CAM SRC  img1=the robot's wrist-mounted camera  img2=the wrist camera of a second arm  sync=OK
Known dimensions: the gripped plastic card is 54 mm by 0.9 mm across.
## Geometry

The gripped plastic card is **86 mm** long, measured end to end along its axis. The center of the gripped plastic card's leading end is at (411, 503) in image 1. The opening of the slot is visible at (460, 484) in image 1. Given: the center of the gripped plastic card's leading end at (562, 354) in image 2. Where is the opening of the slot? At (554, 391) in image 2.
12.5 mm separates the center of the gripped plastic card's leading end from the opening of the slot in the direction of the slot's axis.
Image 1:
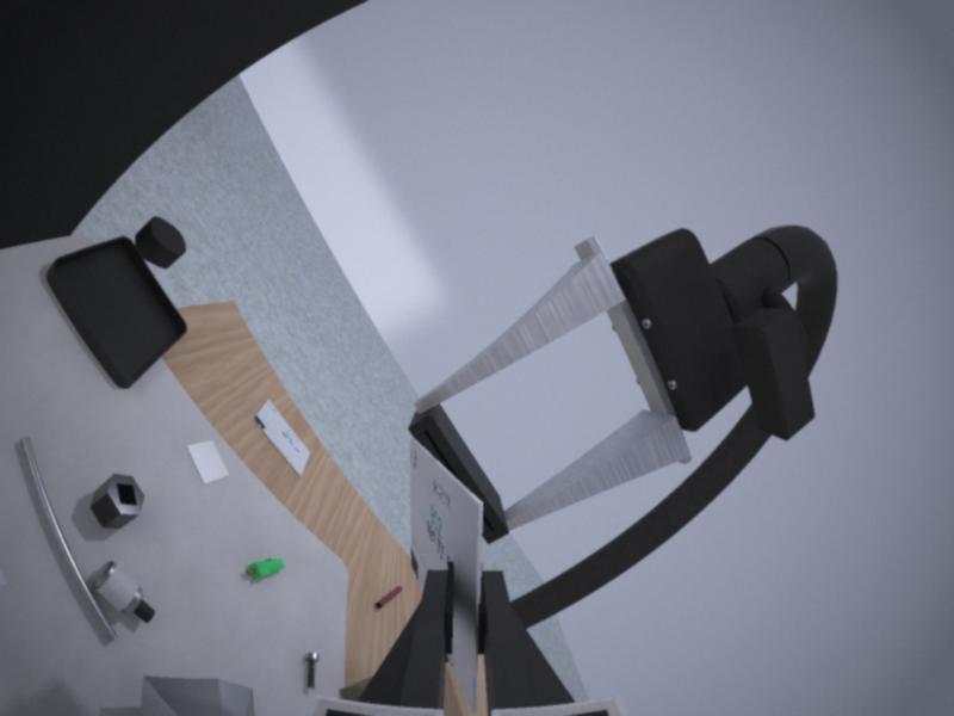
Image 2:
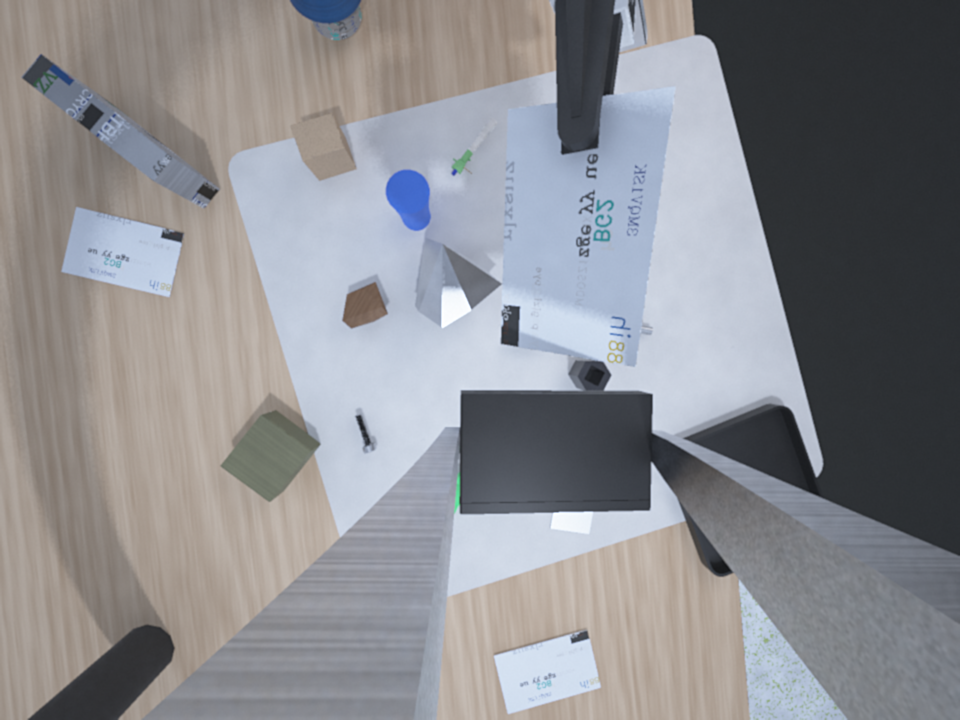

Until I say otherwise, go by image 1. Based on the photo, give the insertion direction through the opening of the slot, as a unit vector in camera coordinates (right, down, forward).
[-0.05, -0.09, 0.99]

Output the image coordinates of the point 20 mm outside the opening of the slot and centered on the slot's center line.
(461, 505)

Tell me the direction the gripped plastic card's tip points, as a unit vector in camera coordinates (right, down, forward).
[-0.30, 0.05, 0.95]

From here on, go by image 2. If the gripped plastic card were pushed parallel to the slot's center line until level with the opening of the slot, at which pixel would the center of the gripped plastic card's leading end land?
(562, 386)

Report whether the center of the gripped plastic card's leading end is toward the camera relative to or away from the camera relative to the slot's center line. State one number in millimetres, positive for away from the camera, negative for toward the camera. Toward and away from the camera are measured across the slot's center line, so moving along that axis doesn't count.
+19.6

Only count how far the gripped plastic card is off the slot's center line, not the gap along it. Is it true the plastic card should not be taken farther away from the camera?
Yes

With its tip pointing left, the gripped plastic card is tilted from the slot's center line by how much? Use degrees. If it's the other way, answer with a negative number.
+3

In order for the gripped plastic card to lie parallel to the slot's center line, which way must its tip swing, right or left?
right

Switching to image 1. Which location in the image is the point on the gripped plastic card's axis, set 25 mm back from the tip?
(422, 525)

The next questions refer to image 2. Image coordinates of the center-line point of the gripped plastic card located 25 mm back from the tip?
(568, 289)

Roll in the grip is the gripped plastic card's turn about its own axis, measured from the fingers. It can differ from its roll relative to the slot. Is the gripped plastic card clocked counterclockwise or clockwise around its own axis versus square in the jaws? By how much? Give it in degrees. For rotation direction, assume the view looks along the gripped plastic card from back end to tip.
0 deg

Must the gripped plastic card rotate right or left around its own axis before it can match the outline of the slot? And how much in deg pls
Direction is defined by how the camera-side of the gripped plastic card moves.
right, 34 deg

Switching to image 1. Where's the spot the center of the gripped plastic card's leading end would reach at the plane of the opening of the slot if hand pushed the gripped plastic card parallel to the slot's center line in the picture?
(414, 490)

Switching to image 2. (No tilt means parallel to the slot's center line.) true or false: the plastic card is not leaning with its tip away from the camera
false

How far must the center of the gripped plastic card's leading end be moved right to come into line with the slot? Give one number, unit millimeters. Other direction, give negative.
-2.6

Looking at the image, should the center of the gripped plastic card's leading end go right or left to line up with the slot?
left

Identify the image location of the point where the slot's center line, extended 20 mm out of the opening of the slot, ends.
(555, 333)

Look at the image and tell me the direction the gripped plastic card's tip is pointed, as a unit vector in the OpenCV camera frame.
[-0.02, 0.95, 0.31]

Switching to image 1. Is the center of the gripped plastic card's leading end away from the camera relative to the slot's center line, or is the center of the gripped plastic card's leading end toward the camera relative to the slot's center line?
away
